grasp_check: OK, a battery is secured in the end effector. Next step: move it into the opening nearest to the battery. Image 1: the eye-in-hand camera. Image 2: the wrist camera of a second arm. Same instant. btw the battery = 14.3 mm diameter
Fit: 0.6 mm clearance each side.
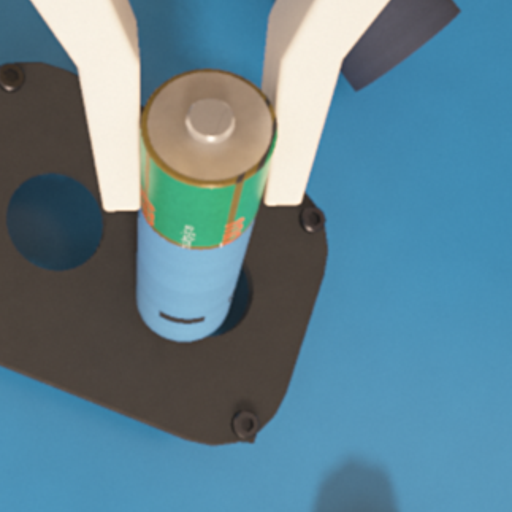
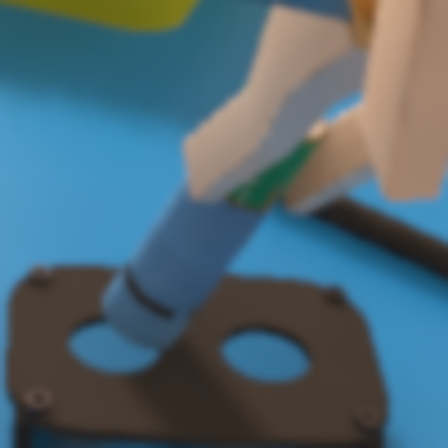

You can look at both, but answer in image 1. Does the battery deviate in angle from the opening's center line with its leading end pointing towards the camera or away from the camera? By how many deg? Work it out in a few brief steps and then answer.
Leading end at (182, 297)
50 mm back along its center line: (209, 124)
If it were straight, that would be at (351, 243)
The difference has a component of 79.5 px towards the camera
At about 8.72 px/mm, that's 79.5 / 8.72 = 9.1 mm
Its tail end leans asin(9.1 / 50) = 10° that way, so its leading end points away from the camera
Answer: away, 10°

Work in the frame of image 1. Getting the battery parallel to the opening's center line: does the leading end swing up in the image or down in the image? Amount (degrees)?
up, 19°

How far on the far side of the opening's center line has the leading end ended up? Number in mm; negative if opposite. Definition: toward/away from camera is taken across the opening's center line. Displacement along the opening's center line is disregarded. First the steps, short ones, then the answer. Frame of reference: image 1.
Image 1: leading end at (182, 297), opening at (208, 287)
Image 2: leading end at (139, 319), opening at (114, 343)
Let g be the gap along the axis, d the offset away from image 1's camera, and s the offset downward in image 1
s ≈ 0.3 mm
In image 1 it looks -4.2 mm out along the axis: 0.39 g + 0.92 d = -4.2
In image 2 it looks 4.6 mm out along the axis: 0.8 g - 0.44 d + 0.42 s = 4.6
Solving: g = 2.5 mm, d = -5.6 mm
Answer: -5.6
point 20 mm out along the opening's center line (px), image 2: (127, 245)
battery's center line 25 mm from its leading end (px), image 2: (210, 219)
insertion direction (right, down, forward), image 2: [-0.06, 0.80, 0.59]
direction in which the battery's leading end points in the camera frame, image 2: [-0.40, 0.64, 0.65]
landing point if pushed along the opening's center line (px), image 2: (137, 330)
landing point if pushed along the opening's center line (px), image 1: (177, 299)
